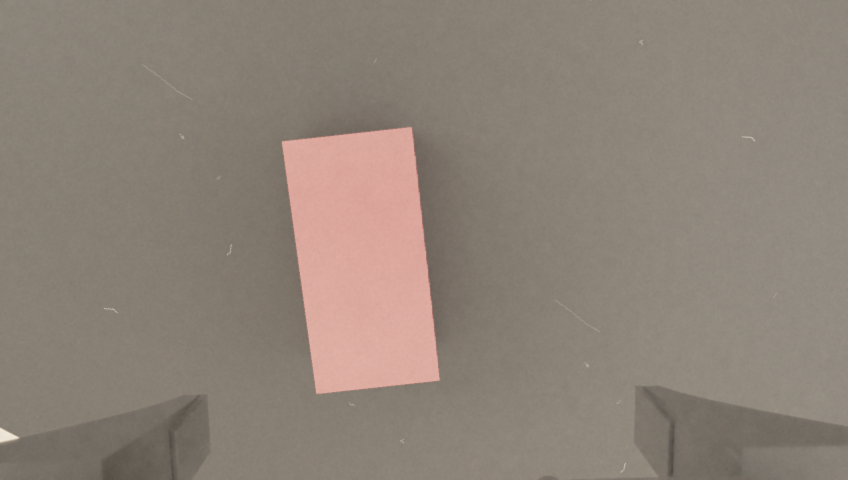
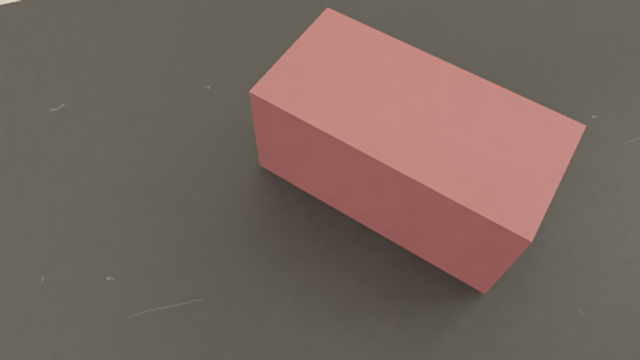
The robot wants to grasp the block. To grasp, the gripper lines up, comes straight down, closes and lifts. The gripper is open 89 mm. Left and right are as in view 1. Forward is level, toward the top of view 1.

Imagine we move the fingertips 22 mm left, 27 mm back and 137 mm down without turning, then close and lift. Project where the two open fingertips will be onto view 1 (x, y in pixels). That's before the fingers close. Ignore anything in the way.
(257, 352) and (473, 348)

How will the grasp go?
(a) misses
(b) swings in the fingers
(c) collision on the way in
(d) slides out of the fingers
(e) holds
e
